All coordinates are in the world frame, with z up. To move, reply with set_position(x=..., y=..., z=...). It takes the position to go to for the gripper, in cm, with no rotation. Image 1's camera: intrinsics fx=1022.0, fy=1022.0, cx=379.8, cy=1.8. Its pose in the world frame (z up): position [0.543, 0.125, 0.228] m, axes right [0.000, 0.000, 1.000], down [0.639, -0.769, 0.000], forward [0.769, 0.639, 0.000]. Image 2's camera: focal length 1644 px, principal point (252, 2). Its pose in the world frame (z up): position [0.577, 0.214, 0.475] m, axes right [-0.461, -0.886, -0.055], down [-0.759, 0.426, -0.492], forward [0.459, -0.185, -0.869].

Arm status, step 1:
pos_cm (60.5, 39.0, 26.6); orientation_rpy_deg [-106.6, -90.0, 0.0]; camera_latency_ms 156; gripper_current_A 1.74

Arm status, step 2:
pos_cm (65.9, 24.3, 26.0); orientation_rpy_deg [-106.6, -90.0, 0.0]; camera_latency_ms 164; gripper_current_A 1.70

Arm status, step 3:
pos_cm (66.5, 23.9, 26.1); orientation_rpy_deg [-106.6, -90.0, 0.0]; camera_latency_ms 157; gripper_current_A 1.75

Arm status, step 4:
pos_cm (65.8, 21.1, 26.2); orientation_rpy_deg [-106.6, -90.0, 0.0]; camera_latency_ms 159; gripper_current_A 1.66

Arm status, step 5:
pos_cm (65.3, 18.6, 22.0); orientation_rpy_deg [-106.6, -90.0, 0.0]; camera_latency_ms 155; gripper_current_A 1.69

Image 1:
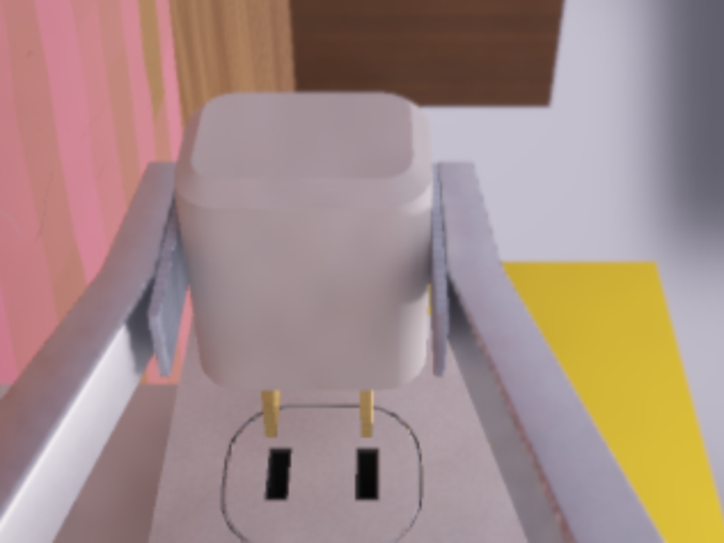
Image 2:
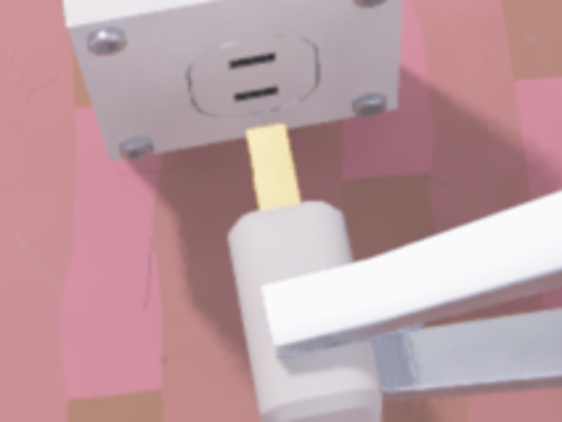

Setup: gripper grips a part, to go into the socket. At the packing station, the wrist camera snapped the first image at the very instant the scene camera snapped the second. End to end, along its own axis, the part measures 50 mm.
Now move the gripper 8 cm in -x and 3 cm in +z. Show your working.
Now at (65.3, 18.6, 22.0)
Move by (-8.0, 0.0, 3.0)
x: 65.3 - 8.0 = 57.3
y: 18.6 + 0.0 = 18.6
z: 22.0 + 3.0 = 25.0
Final answer: set_position(x=57.3, y=18.6, z=25.0)
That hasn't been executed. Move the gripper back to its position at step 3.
set_position(x=66.5, y=23.9, z=26.1)
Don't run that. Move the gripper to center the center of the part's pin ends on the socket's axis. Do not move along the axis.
set_position(x=65.3, y=18.6, z=22.0)
